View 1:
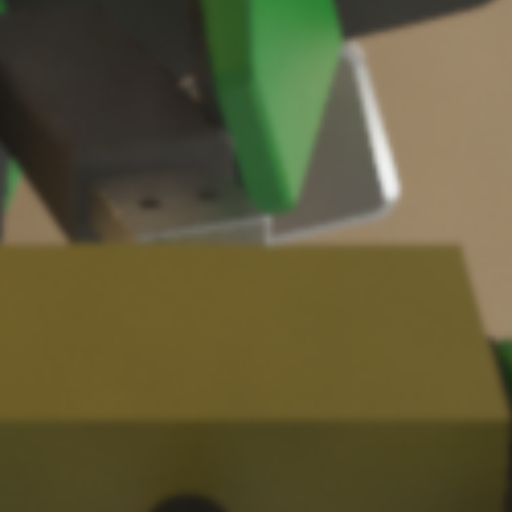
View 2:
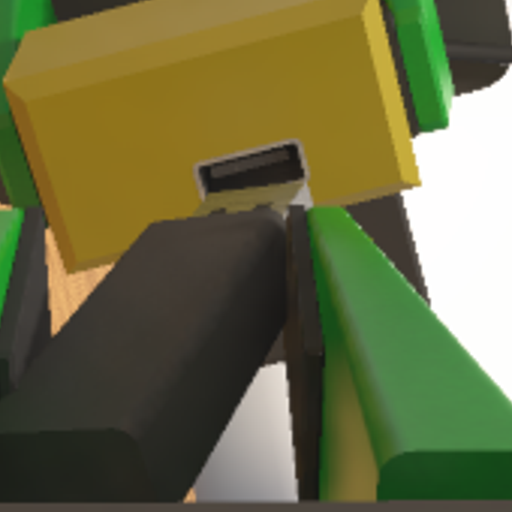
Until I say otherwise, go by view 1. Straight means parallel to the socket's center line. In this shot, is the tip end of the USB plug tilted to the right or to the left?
It's tilted to the right.
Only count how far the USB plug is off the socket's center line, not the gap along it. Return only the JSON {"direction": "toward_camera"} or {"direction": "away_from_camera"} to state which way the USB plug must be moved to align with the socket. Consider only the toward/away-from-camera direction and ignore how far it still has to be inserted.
{"direction": "toward_camera"}
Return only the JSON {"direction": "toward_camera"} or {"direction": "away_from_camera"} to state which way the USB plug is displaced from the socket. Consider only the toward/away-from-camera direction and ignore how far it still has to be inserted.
{"direction": "away_from_camera"}
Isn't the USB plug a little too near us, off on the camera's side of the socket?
No
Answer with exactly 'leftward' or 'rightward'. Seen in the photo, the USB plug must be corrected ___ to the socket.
leftward
